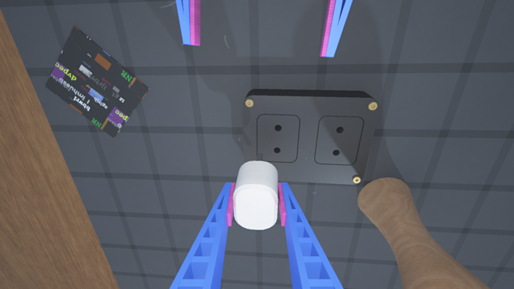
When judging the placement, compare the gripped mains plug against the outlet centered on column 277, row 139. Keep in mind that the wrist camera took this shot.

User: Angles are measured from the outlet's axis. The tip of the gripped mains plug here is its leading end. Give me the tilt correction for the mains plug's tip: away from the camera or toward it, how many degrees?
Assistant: Away from the camera, 3.7°
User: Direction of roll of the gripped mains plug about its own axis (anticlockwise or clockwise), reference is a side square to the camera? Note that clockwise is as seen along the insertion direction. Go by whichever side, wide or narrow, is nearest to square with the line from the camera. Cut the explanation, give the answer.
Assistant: anticlockwise
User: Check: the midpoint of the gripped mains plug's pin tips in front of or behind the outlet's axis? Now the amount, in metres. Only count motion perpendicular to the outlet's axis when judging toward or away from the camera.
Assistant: behind, 0.0145 m
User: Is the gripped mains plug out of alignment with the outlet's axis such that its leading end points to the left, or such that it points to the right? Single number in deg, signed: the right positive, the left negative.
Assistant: -1.1
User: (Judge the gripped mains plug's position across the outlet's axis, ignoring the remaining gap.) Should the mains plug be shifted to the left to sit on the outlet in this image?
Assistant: No
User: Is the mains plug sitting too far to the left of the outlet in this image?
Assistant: Yes
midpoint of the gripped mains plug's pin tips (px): (260, 166)
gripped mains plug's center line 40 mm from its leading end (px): (255, 203)
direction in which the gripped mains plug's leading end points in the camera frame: [0.08, -0.50, 0.86]
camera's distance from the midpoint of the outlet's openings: 18.7 cm
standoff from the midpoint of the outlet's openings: 0.0189 m
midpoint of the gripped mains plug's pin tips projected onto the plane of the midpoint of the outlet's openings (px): (261, 154)
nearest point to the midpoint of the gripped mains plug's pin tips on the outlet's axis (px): (277, 150)
